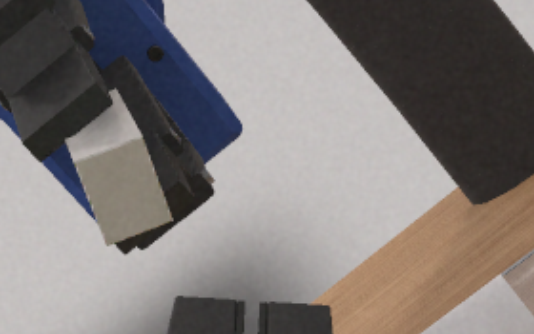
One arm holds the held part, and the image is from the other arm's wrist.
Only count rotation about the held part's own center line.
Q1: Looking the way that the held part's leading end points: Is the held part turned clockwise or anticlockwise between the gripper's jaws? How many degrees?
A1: anticlockwise, 19°
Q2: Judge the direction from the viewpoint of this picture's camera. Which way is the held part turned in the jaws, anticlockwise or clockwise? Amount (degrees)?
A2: clockwise, 19°
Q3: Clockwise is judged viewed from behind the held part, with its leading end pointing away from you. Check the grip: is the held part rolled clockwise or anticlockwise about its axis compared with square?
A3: anticlockwise
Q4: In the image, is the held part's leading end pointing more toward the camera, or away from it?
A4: toward
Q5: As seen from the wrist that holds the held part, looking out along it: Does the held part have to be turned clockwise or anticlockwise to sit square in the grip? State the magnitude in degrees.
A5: clockwise, 19°
